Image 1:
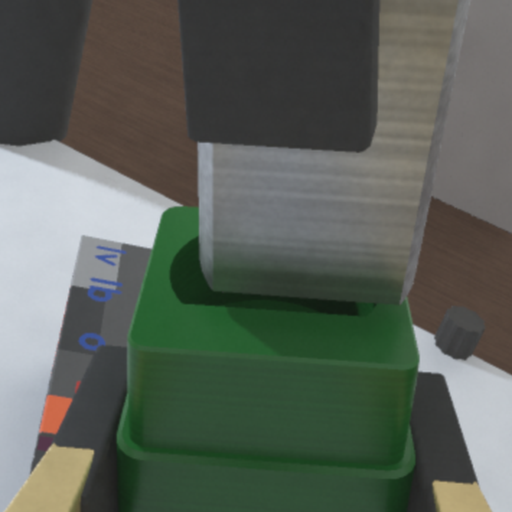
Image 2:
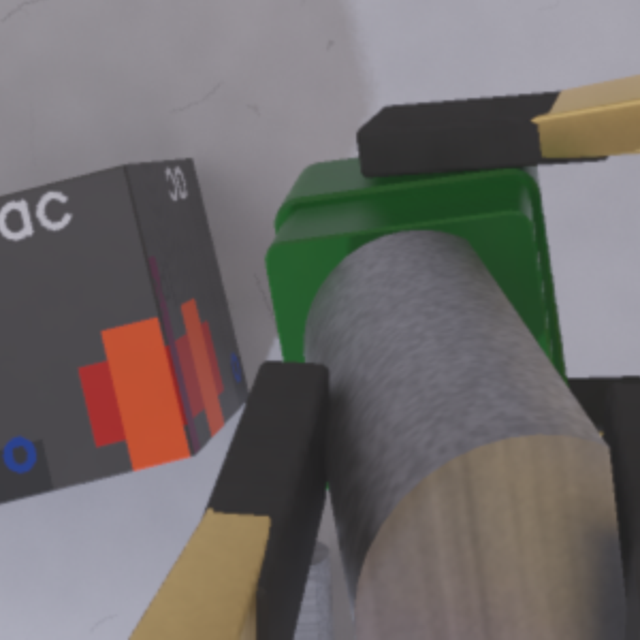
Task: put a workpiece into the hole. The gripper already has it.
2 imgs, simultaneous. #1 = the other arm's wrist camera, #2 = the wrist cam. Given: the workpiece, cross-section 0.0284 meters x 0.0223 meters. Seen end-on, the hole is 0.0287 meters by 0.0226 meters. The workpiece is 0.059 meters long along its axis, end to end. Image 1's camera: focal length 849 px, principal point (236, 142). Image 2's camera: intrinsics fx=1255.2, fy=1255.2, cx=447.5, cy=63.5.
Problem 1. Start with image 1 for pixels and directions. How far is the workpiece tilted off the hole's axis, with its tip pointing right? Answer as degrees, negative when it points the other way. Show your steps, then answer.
Tip at (307, 252)
10 mm back along its center line: (312, 194)
If it were straight, that would be at (313, 185)
The difference has a component of 0.4 px left
At about 7.95 px/mm, that's 0.4 / 7.95 = 0.1 mm
Its back end leans asin(0.1 / 10) = 1° that way, so its tip points right
=> 1
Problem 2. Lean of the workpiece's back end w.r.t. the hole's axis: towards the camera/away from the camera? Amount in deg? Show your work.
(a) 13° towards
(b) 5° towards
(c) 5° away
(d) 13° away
Tip at (307, 252)
10 mm back along its center line: (312, 194)
If it were straight, that would be at (313, 185)
The difference has a component of 8.0 px towards the camera
At about 3.65 px/mm, that's 8.0 / 3.65 = 2.2 mm
Its back end leans asin(2.2 / 10) = 13° that way, so its tip points away from the camera
=> a
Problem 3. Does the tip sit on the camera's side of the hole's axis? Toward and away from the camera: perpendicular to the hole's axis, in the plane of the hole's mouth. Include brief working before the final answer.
Image 1: tip at (307, 252), hole at (275, 274)
Image 2: tip at (416, 338), hole at (415, 355)
Let g be the gap along the axis, d the offset away from image 1's camera, and s the offset to the right in image 1
s ≈ 4.0 mm
In image 1 it looks 3.2 mm out along the axis: 0.84 g + 0.55 d - 0.01 s = 3.2
In image 2 it looks -0.3 mm across the axis (right is positive): -0.97 d - 0.26 s = -0.3
Solving: g = 4.4 mm, d = -0.8 mm
=> Yes
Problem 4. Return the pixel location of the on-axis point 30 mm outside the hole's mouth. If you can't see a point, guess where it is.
(290, 65)
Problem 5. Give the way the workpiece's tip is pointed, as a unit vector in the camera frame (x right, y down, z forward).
[-0.02, 0.80, 0.60]
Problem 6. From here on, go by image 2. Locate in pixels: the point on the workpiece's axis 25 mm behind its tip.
(452, 423)
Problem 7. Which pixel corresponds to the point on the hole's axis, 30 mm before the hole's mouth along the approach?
(397, 466)
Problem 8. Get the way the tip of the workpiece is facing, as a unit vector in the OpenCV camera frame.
[-0.18, -0.15, 0.97]
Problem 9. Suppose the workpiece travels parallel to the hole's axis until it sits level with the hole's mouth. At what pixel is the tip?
(418, 325)
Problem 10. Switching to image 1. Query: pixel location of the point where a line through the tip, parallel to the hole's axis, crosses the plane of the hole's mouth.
(304, 280)
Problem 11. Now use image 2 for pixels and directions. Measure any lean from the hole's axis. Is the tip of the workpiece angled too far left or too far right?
Too far left
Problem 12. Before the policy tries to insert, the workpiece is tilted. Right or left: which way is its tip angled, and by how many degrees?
Left, 12 degrees
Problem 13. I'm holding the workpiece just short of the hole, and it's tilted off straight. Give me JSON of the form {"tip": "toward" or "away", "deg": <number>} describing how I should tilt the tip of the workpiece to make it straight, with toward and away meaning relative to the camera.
{"tip": "toward", "deg": 3}
